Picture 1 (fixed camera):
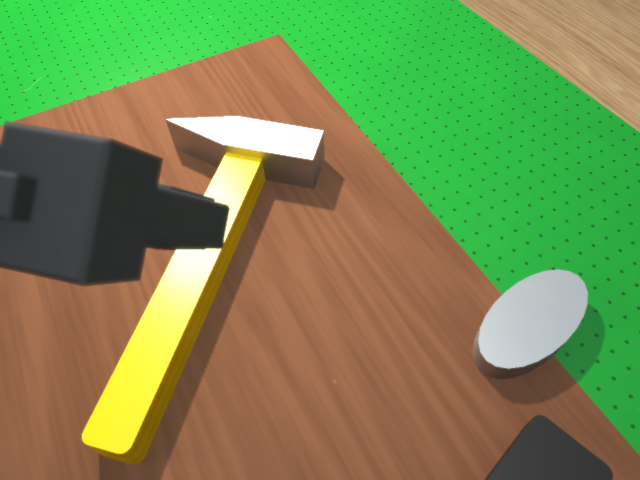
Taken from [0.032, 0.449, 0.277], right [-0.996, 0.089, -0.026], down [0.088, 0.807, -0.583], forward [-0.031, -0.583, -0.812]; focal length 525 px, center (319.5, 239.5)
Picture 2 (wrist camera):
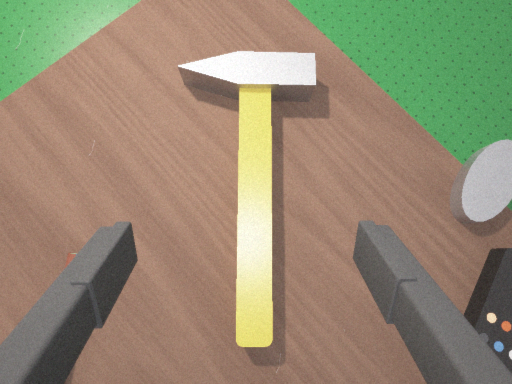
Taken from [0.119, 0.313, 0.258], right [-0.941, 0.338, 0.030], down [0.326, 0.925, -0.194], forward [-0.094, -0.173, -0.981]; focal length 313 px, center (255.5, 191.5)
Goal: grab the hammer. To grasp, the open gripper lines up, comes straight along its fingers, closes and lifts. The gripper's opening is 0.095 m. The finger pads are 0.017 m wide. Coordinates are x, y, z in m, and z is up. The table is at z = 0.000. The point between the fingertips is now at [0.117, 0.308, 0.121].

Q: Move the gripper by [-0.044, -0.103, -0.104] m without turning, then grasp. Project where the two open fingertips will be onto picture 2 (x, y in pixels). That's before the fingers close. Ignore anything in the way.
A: [197, 108] and [312, 109]

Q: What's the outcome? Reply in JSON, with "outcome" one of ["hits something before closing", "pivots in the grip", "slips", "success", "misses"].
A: {"outcome": "success"}

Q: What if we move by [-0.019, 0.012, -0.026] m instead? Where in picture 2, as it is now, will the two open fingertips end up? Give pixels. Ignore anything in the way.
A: [195, 254] and [380, 252]

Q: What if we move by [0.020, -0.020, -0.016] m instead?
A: [95, 217] and [291, 216]

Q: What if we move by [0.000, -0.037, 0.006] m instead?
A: [106, 158] and [326, 158]

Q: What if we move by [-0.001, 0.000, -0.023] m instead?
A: [152, 242] and [341, 241]
